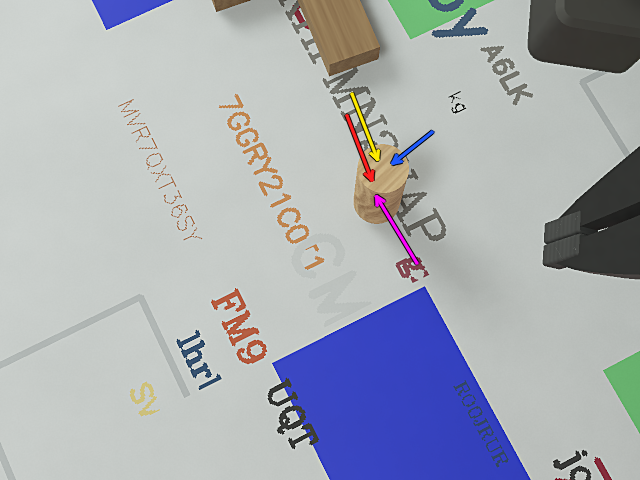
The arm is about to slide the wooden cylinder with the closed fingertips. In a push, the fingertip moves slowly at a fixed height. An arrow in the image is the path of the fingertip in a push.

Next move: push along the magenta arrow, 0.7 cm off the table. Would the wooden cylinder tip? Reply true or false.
false

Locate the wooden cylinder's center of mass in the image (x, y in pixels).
(379, 185)
